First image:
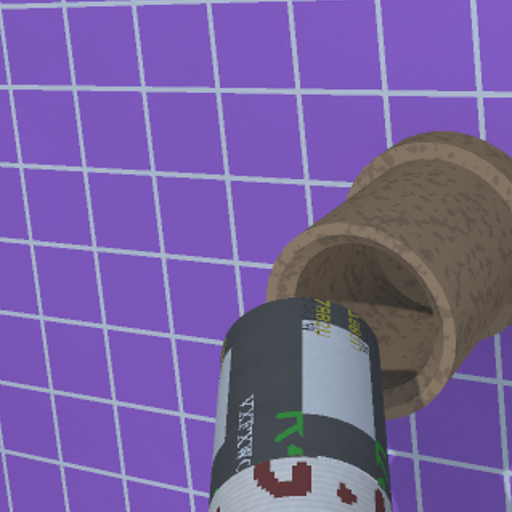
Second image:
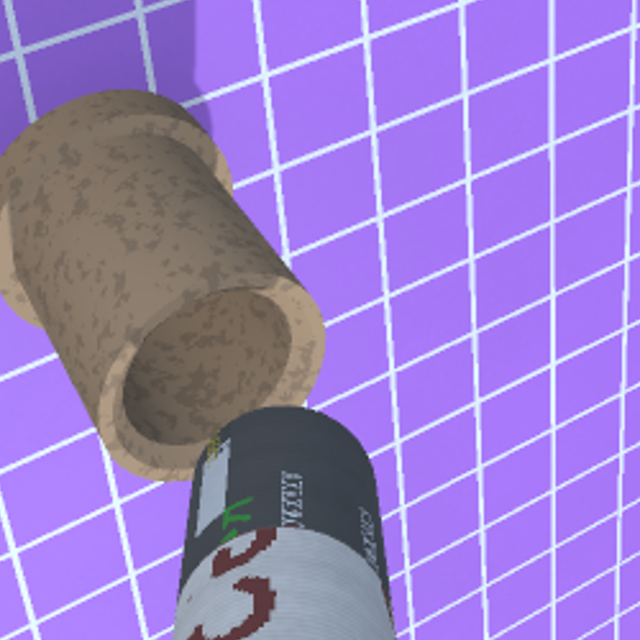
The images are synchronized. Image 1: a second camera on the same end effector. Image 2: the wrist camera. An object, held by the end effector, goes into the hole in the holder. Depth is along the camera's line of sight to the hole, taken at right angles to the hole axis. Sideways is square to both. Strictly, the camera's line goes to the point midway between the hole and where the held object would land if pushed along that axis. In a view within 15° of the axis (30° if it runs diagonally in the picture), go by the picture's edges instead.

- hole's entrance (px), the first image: (356, 322)
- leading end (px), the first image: (300, 352)
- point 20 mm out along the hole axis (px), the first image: (258, 418)
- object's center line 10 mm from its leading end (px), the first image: (300, 442)
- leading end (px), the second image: (284, 490)
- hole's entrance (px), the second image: (216, 379)
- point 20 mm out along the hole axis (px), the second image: (333, 559)
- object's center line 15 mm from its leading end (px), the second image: (284, 609)
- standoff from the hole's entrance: 11 mm
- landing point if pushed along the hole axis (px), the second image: (222, 395)
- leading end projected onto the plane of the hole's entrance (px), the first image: (352, 303)
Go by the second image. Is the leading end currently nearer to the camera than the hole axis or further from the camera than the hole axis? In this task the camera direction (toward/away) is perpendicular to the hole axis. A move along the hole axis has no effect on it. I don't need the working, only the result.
further
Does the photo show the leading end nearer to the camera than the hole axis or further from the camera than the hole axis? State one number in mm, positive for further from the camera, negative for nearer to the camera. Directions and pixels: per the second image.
2
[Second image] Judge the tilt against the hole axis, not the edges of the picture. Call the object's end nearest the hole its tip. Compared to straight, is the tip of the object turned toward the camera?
No
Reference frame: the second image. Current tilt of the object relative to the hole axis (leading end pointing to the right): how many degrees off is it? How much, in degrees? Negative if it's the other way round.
16
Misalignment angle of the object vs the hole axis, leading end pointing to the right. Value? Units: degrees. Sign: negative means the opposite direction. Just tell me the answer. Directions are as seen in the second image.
16
